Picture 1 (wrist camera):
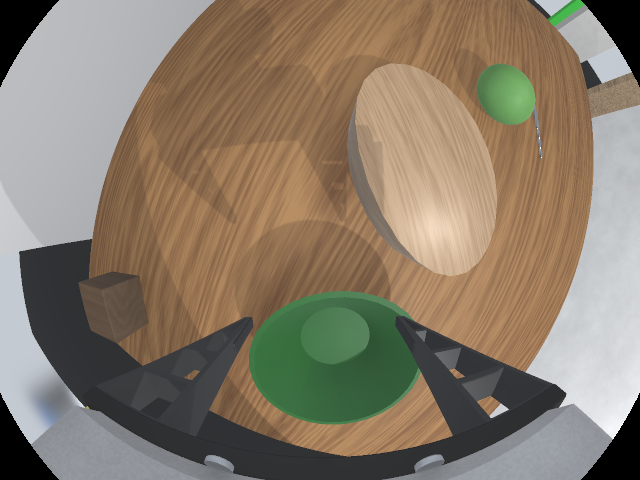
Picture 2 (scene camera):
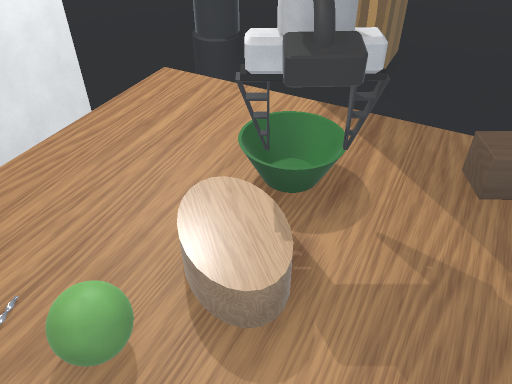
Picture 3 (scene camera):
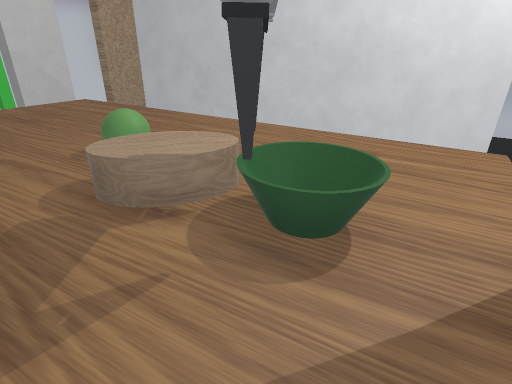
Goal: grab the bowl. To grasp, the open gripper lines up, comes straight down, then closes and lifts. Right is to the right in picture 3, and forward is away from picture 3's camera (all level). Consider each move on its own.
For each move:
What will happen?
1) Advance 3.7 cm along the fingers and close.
A finger hits the bowl on the way in.
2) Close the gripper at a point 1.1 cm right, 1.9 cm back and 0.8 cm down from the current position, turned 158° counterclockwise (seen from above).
The fingers miss it, and close on air.
